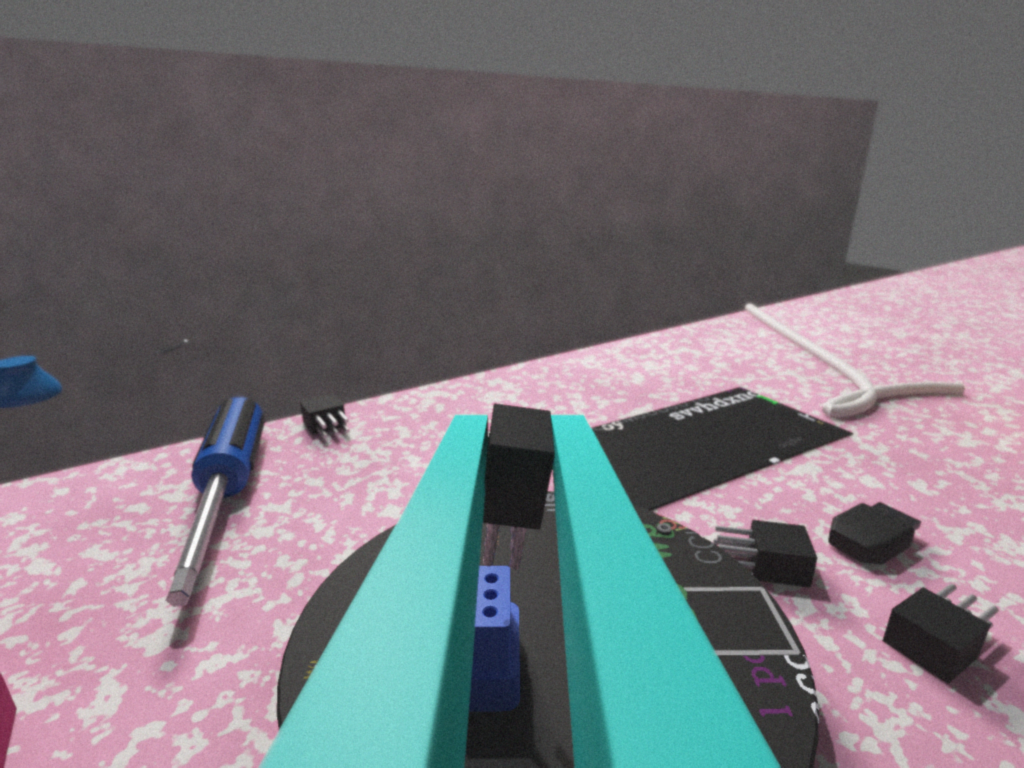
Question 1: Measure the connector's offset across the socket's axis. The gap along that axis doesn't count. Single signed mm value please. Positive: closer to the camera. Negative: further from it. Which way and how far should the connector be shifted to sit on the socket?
-4.2

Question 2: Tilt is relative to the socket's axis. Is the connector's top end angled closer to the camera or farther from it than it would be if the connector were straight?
It's angled closer to the camera.

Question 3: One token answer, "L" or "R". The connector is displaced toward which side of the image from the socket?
R

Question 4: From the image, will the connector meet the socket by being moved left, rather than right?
Yes

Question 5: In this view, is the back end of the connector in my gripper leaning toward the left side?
No

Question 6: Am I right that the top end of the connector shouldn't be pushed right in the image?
Yes
